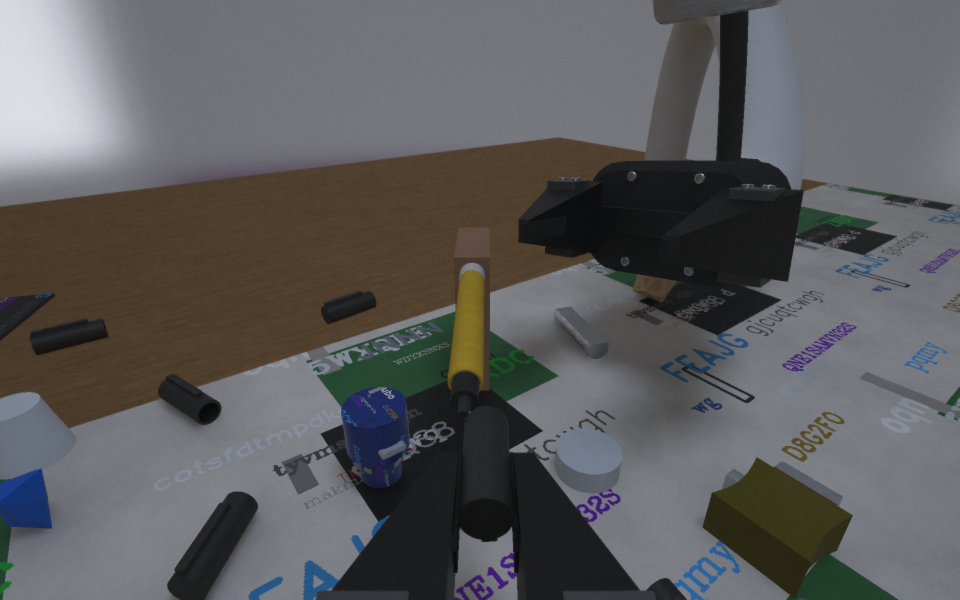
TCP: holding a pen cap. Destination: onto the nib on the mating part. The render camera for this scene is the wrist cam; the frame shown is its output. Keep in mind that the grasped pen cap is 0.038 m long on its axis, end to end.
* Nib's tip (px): [463, 414]
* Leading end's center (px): [486, 423]
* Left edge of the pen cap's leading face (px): [464, 423]
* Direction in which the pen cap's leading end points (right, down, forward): [0.01, -0.39, 0.92]
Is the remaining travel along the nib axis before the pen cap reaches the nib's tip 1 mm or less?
Yes
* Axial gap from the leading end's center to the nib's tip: 0.7 mm
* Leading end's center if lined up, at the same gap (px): [463, 416]
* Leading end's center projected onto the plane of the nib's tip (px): [486, 422]
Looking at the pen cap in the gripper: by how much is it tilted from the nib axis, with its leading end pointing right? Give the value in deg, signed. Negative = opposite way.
0.4
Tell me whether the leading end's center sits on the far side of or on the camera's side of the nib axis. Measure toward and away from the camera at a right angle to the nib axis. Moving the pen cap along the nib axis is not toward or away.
Far side
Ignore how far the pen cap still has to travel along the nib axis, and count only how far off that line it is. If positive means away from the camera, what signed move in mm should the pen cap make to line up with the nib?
-2.8 mm
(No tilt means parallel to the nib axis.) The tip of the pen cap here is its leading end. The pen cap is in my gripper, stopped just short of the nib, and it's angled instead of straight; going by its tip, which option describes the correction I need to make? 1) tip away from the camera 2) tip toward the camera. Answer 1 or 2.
2
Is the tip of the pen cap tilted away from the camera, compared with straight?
Yes
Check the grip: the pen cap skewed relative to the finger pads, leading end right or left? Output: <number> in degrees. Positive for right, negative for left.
0.3
